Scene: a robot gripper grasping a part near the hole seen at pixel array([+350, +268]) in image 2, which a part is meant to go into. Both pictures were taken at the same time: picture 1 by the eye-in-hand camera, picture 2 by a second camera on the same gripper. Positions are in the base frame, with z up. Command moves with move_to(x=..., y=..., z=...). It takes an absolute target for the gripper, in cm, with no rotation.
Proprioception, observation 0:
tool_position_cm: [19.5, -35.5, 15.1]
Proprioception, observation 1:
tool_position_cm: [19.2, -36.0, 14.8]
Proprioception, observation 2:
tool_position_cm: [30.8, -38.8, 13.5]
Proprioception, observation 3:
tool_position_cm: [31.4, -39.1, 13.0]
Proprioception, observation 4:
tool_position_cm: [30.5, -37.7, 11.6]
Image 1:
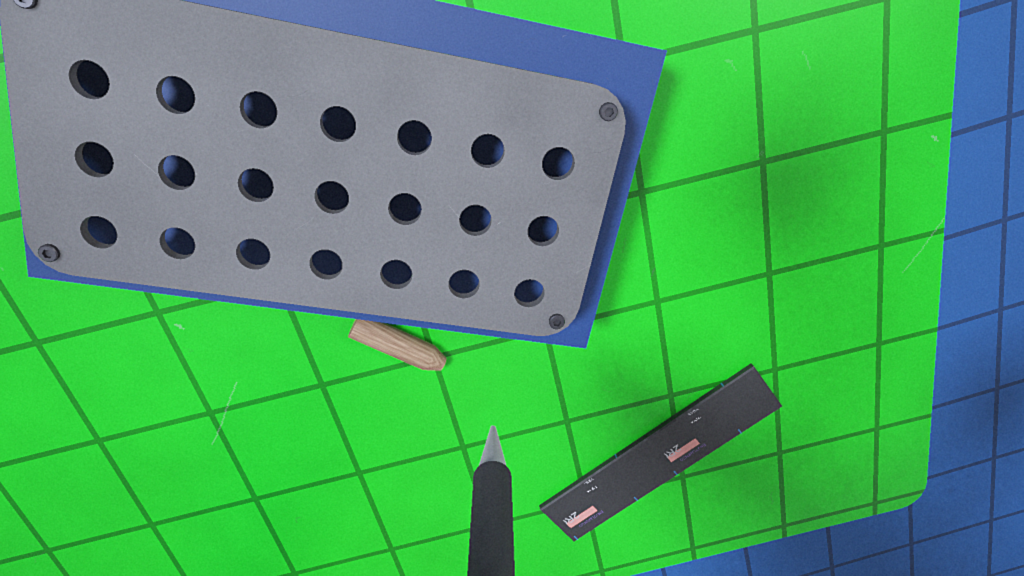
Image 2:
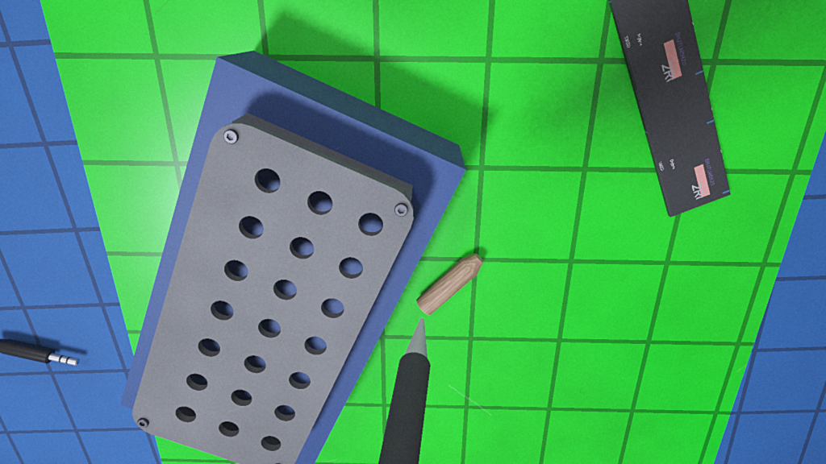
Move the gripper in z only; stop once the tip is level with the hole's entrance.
move_to(x=30.5, y=-37.7, z=8.5)

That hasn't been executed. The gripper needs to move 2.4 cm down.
move_to(x=30.5, y=-37.7, z=9.2)

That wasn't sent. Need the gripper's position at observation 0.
[19.5, -35.5, 15.1]
